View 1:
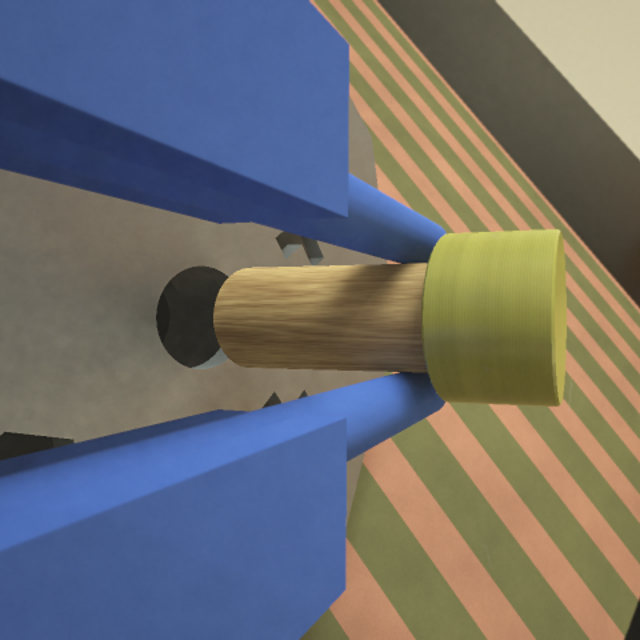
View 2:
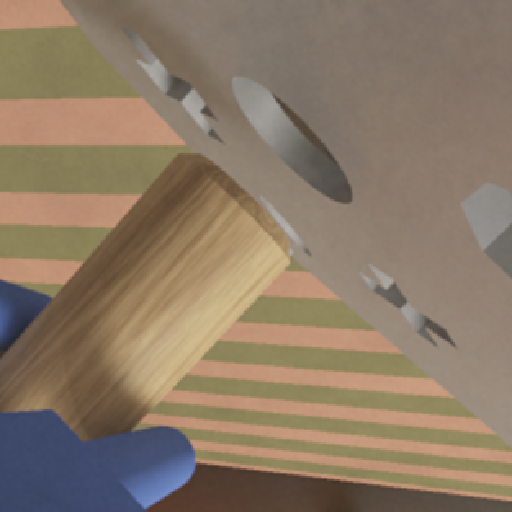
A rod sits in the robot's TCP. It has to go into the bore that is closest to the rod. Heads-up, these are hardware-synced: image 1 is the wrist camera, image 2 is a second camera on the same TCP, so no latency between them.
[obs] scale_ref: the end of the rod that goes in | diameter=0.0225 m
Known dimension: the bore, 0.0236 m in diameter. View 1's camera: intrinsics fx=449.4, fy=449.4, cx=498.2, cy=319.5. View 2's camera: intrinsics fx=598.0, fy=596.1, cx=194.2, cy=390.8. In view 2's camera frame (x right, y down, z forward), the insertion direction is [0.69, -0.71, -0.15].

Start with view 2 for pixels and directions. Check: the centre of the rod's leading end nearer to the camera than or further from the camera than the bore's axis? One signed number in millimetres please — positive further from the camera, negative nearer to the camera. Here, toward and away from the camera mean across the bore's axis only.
1.2

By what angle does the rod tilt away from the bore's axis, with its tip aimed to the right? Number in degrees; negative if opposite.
-1

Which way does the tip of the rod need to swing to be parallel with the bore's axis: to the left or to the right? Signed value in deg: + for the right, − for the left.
1

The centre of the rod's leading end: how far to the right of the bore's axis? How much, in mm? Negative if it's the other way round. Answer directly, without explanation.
0.4

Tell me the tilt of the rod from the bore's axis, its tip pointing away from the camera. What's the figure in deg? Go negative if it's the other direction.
-1
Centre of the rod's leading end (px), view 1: (246, 317)
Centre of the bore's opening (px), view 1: (205, 317)
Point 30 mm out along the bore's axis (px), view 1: (322, 318)
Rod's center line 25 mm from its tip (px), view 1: (347, 317)
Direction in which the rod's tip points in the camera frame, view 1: [-0.98, 0.00, 0.20]
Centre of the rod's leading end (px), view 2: (243, 199)
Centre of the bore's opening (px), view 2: (291, 143)
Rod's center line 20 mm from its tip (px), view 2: (152, 301)
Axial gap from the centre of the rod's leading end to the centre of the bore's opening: 9.9 mm
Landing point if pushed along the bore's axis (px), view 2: (292, 147)
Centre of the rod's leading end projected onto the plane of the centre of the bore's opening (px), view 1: (210, 317)
